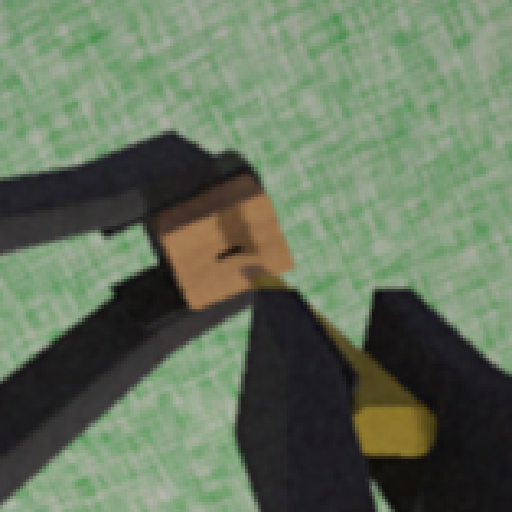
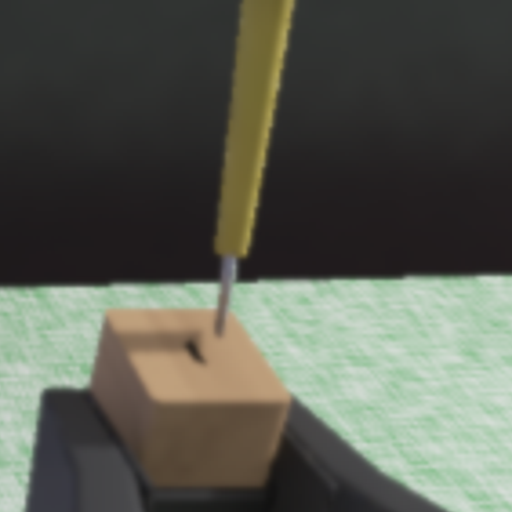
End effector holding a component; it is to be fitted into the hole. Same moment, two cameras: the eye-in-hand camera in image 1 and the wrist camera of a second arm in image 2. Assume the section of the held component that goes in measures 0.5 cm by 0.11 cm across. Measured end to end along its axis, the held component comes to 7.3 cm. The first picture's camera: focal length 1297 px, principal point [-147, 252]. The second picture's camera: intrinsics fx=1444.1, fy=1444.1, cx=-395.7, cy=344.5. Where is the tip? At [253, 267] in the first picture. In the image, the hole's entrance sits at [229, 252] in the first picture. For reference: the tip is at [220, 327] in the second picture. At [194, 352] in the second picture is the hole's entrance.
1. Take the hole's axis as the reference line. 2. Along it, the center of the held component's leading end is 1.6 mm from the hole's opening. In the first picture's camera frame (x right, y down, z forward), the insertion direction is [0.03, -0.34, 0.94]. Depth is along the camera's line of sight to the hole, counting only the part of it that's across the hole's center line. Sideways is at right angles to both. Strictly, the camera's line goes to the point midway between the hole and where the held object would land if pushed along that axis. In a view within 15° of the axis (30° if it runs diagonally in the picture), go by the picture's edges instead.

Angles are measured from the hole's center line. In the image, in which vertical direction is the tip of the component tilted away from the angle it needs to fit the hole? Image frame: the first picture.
Down
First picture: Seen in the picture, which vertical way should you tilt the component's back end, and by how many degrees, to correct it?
Down, 5°
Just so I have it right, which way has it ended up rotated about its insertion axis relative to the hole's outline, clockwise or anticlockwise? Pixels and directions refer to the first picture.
Clockwise
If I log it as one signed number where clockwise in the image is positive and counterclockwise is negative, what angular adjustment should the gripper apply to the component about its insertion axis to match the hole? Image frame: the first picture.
-26°
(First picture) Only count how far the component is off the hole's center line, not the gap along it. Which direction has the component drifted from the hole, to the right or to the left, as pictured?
It has drifted to the right.
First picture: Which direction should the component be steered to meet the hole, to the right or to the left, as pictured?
It should be steered to the left.
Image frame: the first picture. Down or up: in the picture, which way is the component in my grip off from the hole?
down
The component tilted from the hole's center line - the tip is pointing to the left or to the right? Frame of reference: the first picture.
right
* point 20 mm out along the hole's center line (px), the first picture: [260, 296]
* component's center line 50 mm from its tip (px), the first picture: [336, 364]
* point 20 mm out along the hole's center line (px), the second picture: [236, 193]
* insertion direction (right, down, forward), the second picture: [0.00, 0.84, 0.54]
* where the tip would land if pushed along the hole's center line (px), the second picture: [216, 340]
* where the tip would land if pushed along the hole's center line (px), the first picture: [250, 264]
